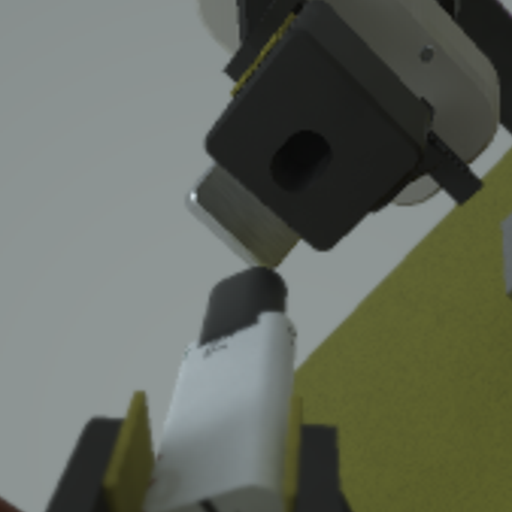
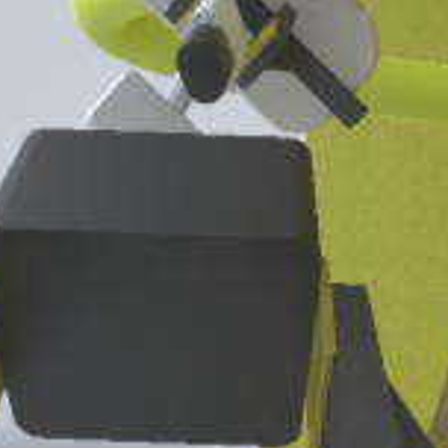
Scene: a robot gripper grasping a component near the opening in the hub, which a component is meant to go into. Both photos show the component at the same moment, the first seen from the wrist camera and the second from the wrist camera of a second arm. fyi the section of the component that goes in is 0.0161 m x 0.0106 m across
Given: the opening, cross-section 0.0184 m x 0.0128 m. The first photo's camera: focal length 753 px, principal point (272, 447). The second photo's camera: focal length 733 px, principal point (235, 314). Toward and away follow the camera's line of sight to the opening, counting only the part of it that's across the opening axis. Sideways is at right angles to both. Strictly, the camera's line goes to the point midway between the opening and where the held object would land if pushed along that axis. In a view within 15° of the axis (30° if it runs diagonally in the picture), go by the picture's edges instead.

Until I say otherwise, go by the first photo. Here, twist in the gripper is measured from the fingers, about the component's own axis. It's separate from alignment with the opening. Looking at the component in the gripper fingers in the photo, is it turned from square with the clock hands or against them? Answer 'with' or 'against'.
against
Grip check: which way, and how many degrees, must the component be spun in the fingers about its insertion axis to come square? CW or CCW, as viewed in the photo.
CW 26°
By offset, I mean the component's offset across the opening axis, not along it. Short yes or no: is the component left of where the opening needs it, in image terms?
No
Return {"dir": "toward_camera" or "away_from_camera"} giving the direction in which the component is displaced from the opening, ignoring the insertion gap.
{"dir": "toward_camera"}
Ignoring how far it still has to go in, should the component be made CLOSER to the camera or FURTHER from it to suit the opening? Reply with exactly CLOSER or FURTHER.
FURTHER
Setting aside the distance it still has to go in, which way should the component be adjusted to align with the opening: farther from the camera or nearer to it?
Farther
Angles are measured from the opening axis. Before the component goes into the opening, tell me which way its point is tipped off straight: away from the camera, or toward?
Away
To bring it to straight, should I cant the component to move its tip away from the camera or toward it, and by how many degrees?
Tip toward the camera, 7°
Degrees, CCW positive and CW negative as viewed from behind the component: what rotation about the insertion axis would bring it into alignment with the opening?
24°
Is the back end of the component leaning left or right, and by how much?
Right, 7°
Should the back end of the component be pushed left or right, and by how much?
Left, 7°
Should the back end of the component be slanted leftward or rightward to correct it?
It should be slanted leftward.
